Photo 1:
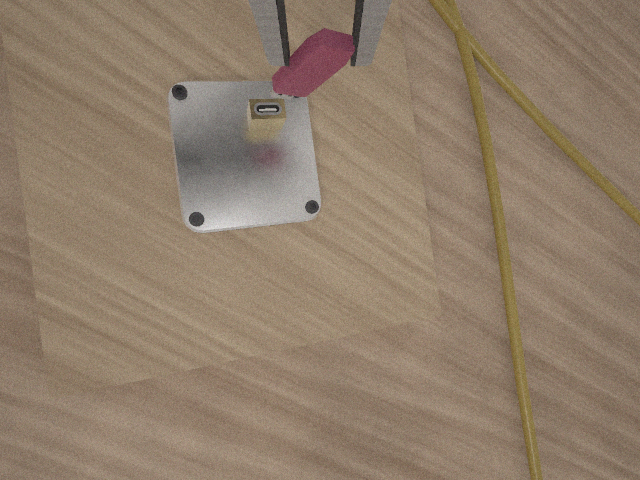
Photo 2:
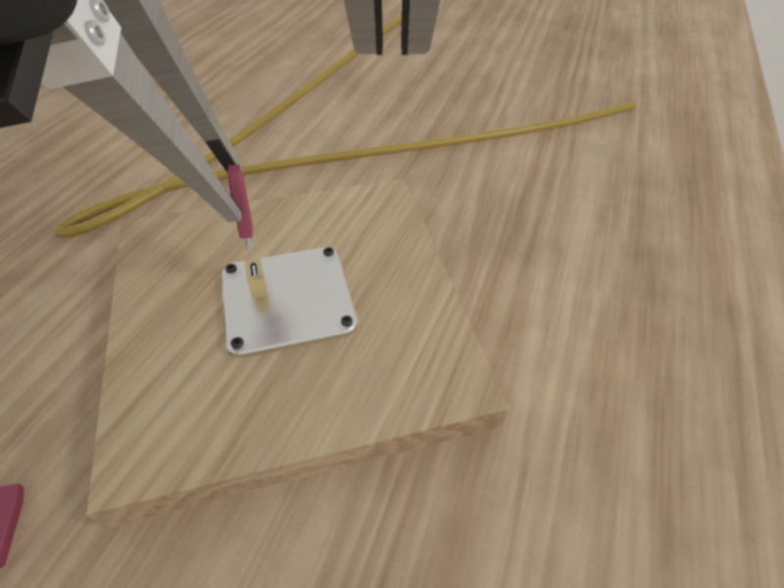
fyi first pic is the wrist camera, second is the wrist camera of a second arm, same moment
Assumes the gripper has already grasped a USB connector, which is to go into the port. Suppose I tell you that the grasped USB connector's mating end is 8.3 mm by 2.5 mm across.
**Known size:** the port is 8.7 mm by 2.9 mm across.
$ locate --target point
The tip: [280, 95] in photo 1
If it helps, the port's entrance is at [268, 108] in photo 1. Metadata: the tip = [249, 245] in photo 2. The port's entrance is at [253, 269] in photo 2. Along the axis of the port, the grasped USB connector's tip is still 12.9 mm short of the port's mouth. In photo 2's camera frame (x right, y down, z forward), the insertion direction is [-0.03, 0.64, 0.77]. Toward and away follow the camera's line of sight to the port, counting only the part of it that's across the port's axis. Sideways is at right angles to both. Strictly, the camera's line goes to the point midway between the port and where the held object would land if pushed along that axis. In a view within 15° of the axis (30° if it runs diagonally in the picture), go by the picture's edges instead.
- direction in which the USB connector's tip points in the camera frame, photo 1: [-0.51, 0.04, 0.86]
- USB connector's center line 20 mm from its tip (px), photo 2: [241, 205]
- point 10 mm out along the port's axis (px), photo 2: [249, 254]
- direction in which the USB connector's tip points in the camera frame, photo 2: [0.01, 0.82, 0.57]
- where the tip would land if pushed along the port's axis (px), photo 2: [254, 265]
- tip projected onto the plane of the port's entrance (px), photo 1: [275, 110]

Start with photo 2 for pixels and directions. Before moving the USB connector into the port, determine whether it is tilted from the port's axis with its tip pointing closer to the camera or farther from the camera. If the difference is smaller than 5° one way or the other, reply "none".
closer

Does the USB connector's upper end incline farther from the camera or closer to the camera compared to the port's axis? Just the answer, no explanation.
farther

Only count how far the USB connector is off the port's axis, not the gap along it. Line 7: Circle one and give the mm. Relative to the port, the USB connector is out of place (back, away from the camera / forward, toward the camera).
Back, away from the camera, 2.7 mm

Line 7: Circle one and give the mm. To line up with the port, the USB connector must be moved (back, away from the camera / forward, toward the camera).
Forward, toward the camera, 2.7 mm

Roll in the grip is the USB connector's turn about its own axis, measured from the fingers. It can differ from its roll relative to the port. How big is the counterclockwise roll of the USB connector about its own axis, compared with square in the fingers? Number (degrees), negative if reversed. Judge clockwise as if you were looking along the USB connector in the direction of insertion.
6
